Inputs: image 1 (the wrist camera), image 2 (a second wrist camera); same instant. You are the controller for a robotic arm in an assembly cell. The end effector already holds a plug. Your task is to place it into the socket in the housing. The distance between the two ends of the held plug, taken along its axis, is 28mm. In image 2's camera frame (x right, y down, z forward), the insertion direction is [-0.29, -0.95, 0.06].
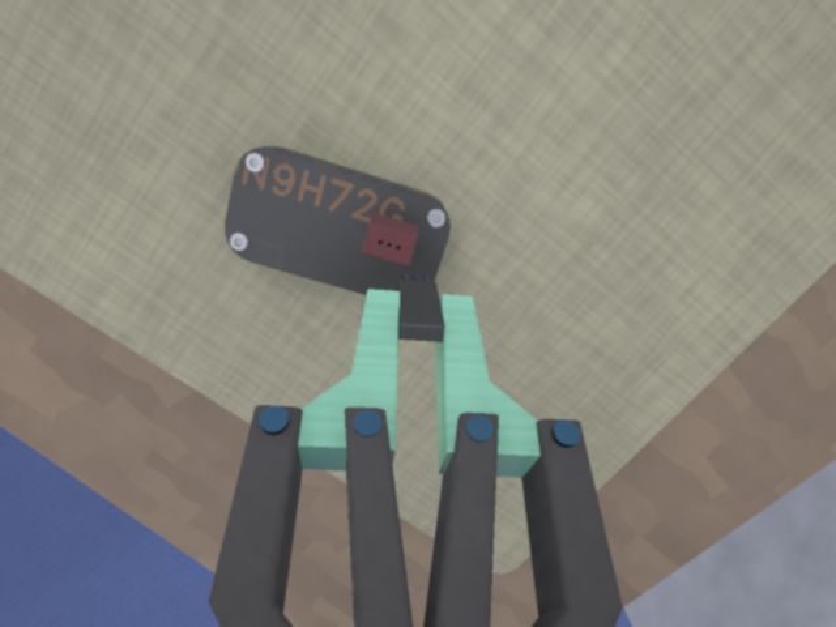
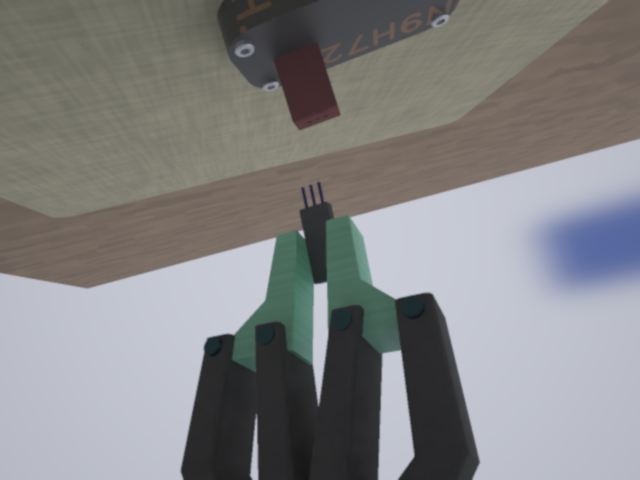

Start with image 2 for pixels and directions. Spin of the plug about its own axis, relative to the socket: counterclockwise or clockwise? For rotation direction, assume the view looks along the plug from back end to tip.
Counterclockwise
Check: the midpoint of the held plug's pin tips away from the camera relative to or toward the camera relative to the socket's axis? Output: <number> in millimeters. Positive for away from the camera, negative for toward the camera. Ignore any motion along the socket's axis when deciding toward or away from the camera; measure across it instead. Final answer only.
-1.0
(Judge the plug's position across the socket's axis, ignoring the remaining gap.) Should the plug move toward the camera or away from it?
away
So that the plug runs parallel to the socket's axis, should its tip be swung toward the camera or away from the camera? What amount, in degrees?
Toward, 7 degrees
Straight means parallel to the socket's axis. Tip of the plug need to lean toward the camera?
Yes
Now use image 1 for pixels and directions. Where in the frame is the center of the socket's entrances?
x=389, y=245
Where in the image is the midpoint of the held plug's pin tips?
x=415, y=276
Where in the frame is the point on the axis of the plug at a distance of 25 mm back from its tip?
x=421, y=326
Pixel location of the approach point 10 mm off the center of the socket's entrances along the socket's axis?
x=387, y=253
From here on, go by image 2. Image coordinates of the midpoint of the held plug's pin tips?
x=310, y=184
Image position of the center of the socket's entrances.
x=317, y=119
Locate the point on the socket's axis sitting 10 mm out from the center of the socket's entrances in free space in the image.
x=327, y=151
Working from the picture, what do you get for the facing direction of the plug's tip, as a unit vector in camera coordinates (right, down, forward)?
[-0.20, -0.96, 0.17]
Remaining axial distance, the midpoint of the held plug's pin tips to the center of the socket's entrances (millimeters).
17.9 mm
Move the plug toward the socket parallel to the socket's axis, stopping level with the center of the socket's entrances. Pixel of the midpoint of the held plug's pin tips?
x=292, y=126
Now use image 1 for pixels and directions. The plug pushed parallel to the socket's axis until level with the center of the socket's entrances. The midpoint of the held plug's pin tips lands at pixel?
x=414, y=259
